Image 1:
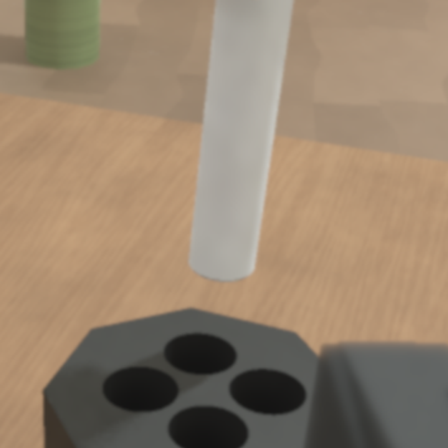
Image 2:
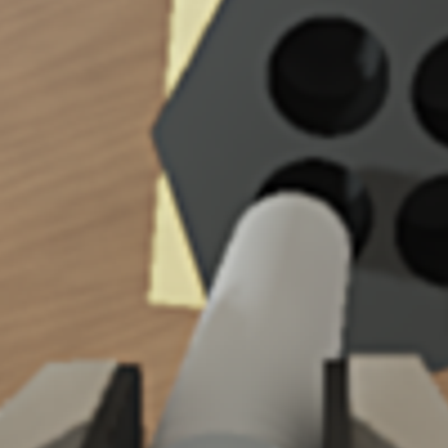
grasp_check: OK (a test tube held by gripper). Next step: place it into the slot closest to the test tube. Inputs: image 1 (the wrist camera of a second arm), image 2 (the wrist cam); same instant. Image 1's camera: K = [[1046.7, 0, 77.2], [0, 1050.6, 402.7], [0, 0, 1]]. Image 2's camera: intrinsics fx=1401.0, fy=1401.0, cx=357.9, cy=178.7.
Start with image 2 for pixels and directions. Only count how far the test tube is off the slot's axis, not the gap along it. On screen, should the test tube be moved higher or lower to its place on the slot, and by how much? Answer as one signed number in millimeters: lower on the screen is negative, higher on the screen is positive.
-2.4 mm

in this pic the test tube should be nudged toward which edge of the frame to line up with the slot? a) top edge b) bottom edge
b

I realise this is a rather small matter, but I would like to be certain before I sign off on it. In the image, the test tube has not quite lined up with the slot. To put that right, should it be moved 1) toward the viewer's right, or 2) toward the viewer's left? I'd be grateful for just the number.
1

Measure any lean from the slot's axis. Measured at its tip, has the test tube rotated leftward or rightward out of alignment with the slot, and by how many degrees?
Rightward, 3°

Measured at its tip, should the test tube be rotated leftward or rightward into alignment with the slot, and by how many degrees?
Leftward, 3°
